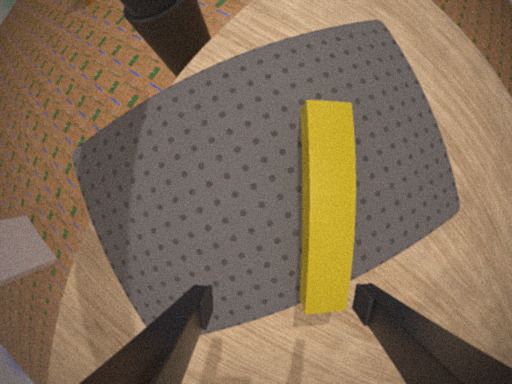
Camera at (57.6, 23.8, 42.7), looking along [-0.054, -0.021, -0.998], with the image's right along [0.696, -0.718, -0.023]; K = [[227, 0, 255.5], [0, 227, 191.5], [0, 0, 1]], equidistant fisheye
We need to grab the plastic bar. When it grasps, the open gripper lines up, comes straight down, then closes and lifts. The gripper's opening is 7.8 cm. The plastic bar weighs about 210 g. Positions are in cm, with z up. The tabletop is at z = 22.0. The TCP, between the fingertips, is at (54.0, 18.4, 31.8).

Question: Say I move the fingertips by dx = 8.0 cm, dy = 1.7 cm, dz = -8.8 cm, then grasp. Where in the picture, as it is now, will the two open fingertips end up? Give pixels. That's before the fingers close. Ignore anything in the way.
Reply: (282, 172) and (364, 175)

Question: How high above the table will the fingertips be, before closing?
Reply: 1.0 cm

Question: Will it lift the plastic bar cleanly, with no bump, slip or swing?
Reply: Yes.
